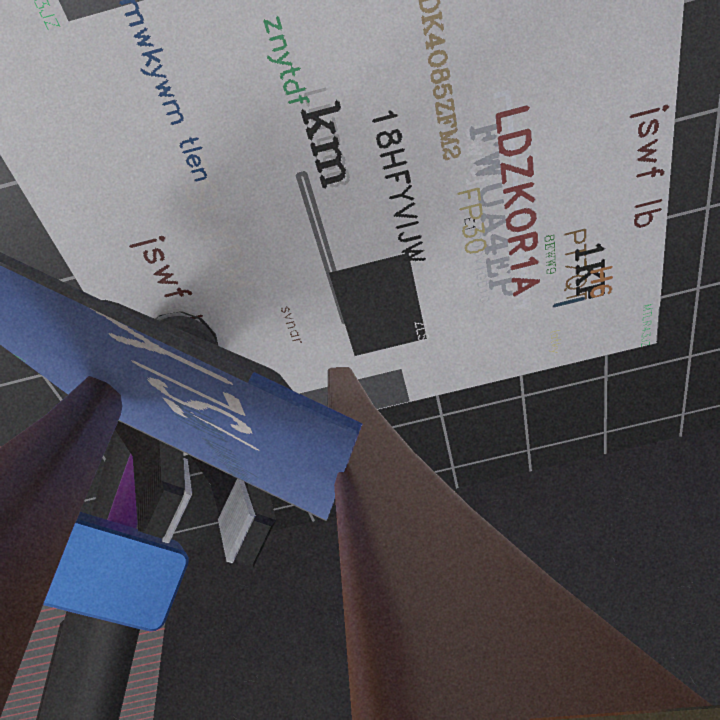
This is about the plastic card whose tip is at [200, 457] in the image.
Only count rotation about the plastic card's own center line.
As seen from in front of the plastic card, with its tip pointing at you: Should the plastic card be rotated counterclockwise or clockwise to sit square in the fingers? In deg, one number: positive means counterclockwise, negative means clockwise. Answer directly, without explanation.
-28
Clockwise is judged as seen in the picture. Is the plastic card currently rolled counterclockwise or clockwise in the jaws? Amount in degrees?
Clockwise, 28 deg
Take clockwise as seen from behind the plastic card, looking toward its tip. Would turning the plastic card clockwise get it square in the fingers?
No
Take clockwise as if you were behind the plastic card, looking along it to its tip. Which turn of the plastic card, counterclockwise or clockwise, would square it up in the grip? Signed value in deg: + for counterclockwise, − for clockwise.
28
